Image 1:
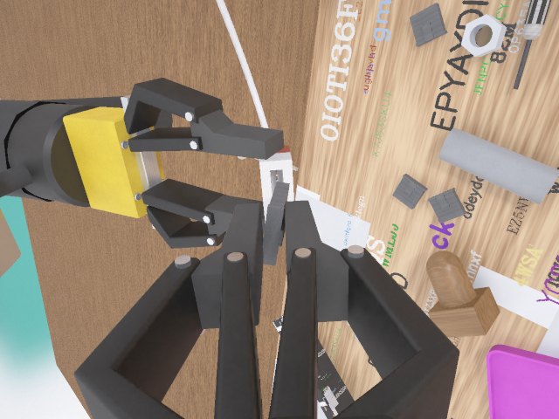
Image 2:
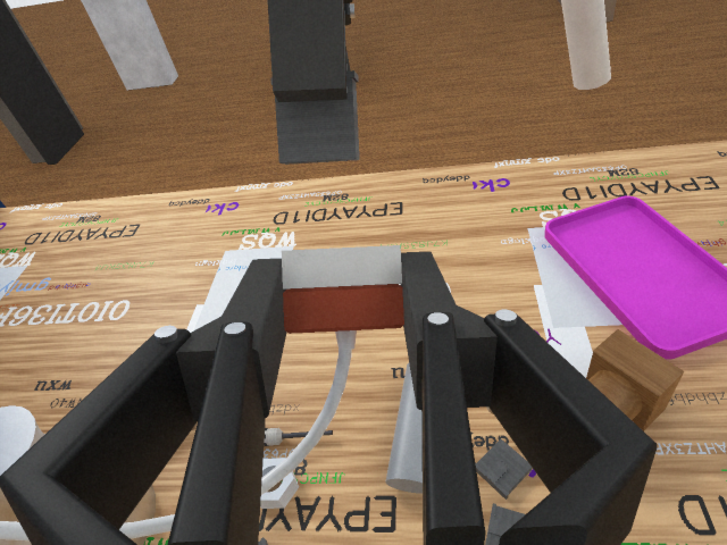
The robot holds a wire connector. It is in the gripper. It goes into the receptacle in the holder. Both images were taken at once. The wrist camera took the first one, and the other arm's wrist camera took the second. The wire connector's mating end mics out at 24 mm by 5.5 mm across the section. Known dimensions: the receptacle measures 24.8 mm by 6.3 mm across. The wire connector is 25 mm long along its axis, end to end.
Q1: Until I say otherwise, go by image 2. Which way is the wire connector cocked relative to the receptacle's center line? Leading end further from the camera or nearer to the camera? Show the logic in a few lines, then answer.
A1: Leading end at [319, 161]
10 mm back along its center line: [317, 128]
If it were straight, that would be at [318, 129]
The difference has a component of 1.8 px nearer to the camera
At about 1.05 px/mm, that's 1.8 / 1.05 = 1.7 mm
Its back end leans asin(1.7 / 10) = 10° that way, so its leading end points further from the camera
Final answer: further
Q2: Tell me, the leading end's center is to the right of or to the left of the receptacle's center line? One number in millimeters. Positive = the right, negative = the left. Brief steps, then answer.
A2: Leading end at [319, 161], receptacle at [342, 249]
Gap along the axis ≈ 27.4 mm
Pushed straight in, it lands at [323, 250]
Its miss has a component of 19.0 px to the left
Scale that way ≈ 3.29 px/mm
Offset = 19.0 / 3.29 = 5.8 mm
Final answer: -5.8
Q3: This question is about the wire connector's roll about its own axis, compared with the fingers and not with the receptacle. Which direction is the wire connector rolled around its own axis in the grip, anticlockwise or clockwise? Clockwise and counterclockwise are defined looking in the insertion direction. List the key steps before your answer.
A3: Across its leading end, its midline runs from [282, 164] to [357, 159]
Square in the fingers, that would run from [280, 163] to [358, 160]
So it's rolled about 11° clockwise
Final answer: clockwise
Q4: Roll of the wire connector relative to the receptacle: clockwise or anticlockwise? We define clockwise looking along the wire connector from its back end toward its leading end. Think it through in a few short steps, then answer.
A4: Across its leading end, its midline runs from [282, 164] to [357, 159]
Matched to the receptacle, that would run from [280, 163] to [358, 160]
So it's rolled about 11° clockwise
Final answer: clockwise
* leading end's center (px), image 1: [279, 206]
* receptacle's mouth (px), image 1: [278, 192]
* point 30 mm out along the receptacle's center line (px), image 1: [281, 221]
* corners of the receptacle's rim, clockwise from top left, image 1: [269, 170], [282, 169], [285, 213], [273, 214]
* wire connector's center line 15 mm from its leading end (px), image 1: [275, 224]
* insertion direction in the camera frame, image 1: [-0.07, -0.44, 0.90]
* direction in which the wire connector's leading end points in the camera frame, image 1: [0.11, -0.45, 0.89]
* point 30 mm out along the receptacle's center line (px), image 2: [338, 152]
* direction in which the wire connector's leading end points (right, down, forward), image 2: [0.04, 0.99, 0.13]
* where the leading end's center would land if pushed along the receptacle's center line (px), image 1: [277, 182]
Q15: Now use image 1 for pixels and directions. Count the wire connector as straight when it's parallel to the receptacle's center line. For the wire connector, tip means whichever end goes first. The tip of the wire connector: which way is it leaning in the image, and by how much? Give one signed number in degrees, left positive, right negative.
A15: -10°
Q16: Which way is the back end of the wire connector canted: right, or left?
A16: It's canted left.
